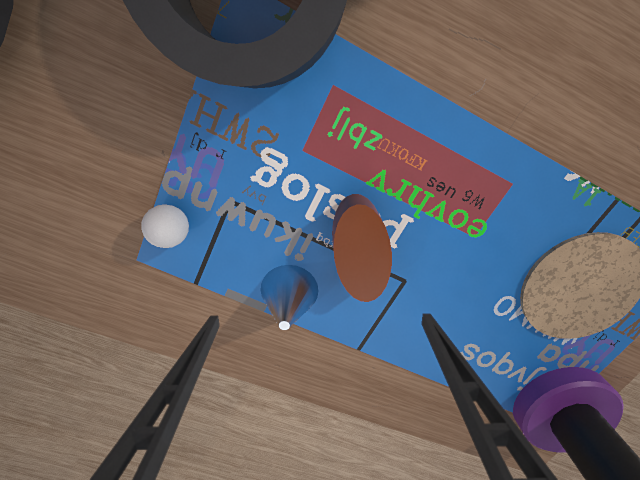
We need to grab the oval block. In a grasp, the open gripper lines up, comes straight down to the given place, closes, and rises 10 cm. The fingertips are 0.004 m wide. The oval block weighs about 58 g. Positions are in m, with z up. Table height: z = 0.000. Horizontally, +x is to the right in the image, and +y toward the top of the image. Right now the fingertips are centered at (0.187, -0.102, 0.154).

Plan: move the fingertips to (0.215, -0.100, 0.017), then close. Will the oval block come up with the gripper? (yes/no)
no
